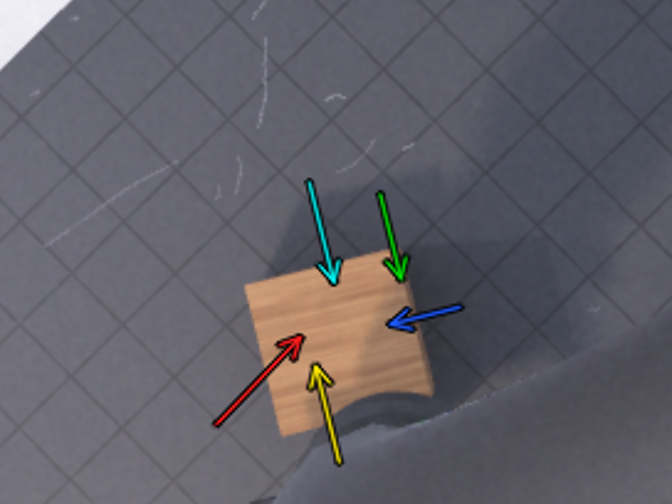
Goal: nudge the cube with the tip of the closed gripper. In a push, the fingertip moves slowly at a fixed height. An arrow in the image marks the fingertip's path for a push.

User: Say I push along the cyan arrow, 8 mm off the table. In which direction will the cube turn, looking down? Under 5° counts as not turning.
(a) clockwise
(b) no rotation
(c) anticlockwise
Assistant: b
